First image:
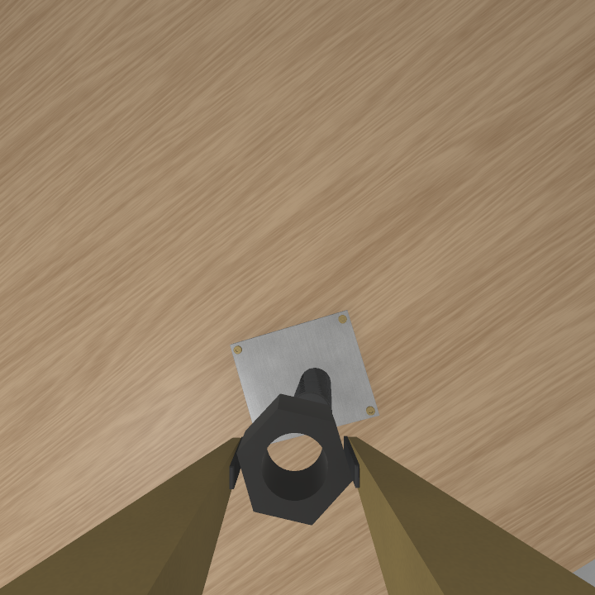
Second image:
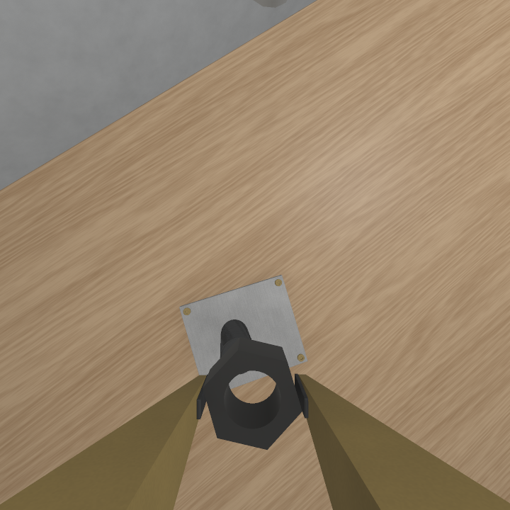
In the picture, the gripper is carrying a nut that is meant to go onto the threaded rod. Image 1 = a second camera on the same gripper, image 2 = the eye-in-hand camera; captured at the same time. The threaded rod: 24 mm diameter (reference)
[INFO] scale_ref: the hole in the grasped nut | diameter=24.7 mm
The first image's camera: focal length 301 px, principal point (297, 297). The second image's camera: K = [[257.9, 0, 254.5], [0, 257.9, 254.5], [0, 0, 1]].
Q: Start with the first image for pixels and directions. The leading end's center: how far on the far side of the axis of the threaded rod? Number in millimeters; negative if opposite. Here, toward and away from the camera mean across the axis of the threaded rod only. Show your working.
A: The first image: leading end at (294, 442), threaded rod at (310, 413)
The second image: leading end at (252, 378), threaded rod at (238, 356)
Let g be the gap along the axis, d the offset away from the first image's camera, and s the offset to the right in the first image
s ≈ -4.9 mm
In the first image it looks 13.0 mm out along the axis: 0.35 g + 0.94 d + 0.04 s = 13.0
In the second image it looks 11.8 mm out along the axis: 0.32 g - 0.88 d - 0.35 s = 11.8
Solving: g = 34.6 mm, d = 1.1 mm
Final answer: 1.1

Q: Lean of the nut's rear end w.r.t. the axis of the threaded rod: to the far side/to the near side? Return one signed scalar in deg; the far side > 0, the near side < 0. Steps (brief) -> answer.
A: Leading end at (294, 442)
20 mm back along its center line: (294, 466)
If it were straight, that would be at (288, 467)
The difference has a component of 2.1 px to the near side
At about 2.68 px/mm, that's 2.1 / 2.68 = 0.8 mm
Its rear end leans asin(0.8 / 20) = 2° that way, so its leading end points to the far side
Final answer: -2

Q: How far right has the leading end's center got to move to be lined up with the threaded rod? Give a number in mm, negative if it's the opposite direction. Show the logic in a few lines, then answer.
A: Leading end at (294, 442), threaded rod at (310, 413)
Gap along the axis ≈ 34.9 mm
Pushed straight on, it lands at (301, 413)
Its miss has a component of 8.9 px left
Scale that way ≈ 1.82 px/mm
Offset = 8.9 / 1.82 = 4.9 mm
Final answer: 4.9

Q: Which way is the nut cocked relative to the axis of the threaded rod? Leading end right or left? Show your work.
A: Leading end at (294, 442)
20 mm back along its center line: (294, 466)
If it were straight, that would be at (288, 467)
The difference has a component of 5.7 px right
At about 2.7 px/mm, that's 5.7 / 2.7 = 2.1 mm
Its rear end leans asin(2.1 / 20) = 6° that way, so its leading end points left
Final answer: Left
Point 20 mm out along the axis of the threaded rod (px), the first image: (308, 428)
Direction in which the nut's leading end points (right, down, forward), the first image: [-0.01, 0.04, 1.00]
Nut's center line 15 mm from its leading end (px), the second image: (252, 393)
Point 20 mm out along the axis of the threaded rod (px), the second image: (240, 368)
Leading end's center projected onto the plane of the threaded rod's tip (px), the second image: (246, 355)
